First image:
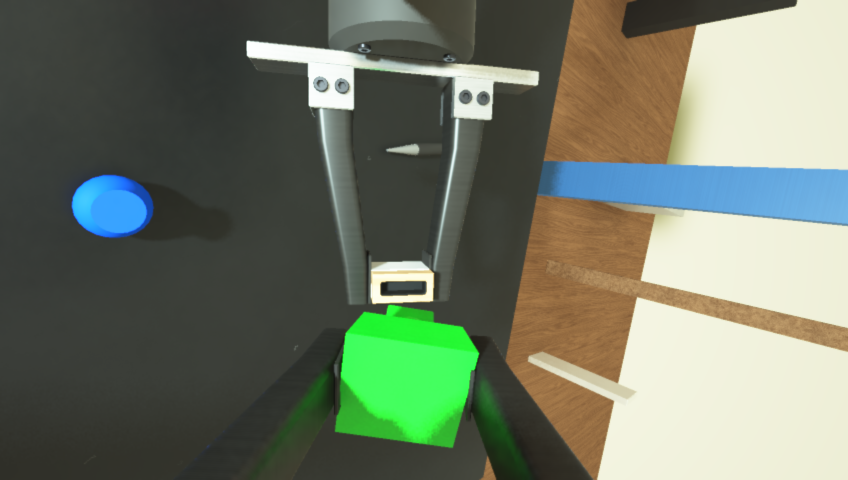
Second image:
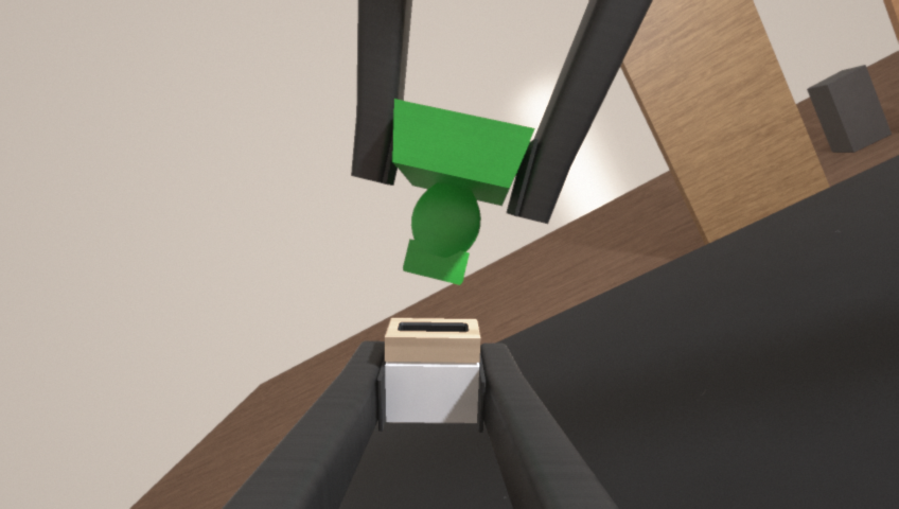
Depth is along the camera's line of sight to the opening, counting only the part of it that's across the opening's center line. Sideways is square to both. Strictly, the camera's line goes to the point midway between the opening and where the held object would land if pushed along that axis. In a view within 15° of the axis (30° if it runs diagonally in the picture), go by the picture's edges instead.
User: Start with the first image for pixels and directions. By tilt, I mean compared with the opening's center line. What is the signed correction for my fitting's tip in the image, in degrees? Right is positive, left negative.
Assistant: -17.8°

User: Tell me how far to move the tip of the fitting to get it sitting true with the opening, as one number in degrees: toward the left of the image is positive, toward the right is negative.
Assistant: 17.8°

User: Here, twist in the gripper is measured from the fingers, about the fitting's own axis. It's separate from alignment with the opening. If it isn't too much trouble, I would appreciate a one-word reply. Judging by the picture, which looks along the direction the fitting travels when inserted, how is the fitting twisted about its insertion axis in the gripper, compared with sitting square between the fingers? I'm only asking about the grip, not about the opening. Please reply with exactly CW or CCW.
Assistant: CW

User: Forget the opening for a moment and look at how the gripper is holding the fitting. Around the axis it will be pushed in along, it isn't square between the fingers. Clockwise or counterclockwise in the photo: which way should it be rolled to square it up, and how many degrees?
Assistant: counterclockwise, 6.7 degrees

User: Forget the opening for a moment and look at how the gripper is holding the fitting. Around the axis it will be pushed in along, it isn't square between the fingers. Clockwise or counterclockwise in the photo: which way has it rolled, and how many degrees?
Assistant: clockwise, 6.7 degrees

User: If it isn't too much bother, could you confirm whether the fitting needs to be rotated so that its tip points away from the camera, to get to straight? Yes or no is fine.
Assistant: Yes

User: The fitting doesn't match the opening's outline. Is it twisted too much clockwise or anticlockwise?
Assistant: clockwise

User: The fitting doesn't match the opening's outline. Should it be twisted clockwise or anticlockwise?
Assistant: anticlockwise

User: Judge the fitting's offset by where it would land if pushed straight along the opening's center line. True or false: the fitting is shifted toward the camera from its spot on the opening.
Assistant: False
